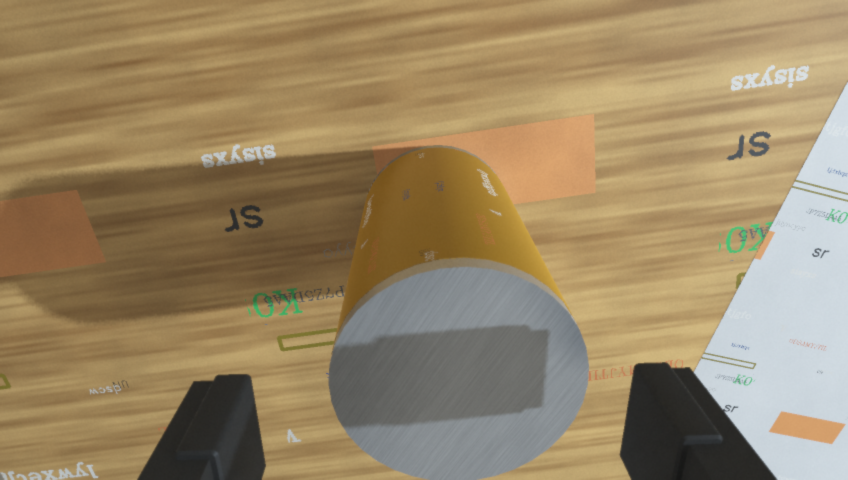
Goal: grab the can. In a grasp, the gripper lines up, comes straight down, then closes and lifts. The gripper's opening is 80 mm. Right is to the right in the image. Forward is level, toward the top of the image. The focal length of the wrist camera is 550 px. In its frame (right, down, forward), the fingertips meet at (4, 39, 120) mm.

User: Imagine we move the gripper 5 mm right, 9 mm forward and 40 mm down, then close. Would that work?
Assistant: Yes.

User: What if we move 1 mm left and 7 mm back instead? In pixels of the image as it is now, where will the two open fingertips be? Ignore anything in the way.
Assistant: (260, 448) and (617, 437)

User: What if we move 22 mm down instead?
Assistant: (281, 360) and (593, 352)

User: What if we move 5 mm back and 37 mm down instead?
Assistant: (294, 347) and (576, 339)

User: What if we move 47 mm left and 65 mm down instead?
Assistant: (162, 285) and (409, 279)
